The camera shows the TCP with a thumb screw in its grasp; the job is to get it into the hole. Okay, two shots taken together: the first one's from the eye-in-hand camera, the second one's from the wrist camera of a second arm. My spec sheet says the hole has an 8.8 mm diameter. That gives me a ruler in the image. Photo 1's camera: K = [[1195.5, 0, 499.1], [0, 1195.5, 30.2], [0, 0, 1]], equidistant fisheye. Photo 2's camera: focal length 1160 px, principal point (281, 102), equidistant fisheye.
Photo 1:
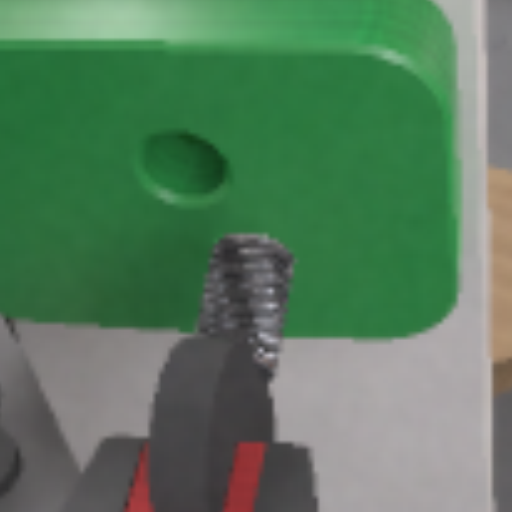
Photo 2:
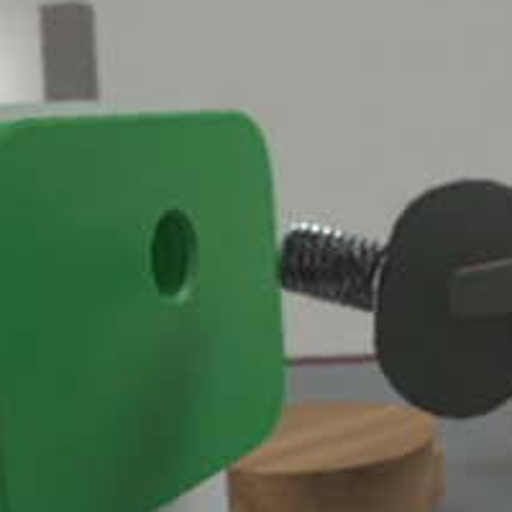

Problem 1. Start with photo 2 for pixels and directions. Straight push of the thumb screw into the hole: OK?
Not yet. Tilt the thumb screw's rear end 14° toward the top of the picture, pivoting on its leading end. Move the thumb screw 8.9 mm toward the viewer. Then push it straight in.

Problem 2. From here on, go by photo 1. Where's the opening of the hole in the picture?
(182, 170)

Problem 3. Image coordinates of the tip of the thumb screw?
(254, 251)

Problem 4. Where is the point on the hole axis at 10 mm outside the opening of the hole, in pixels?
(160, 243)

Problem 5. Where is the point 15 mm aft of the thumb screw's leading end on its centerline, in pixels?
(227, 401)

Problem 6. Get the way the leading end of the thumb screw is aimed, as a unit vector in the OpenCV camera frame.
[0.06, -0.77, 0.64]

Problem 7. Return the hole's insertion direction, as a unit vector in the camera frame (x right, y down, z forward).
[0.02, -0.60, 0.80]

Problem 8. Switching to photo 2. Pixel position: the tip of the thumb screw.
(290, 256)

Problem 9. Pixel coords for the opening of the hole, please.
(175, 256)

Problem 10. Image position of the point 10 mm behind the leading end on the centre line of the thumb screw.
(373, 277)

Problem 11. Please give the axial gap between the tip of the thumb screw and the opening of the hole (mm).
9.4 mm

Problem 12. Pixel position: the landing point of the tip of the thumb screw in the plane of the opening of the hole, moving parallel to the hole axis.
(214, 257)

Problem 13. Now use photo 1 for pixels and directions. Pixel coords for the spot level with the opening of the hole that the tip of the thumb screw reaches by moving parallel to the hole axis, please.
(269, 181)
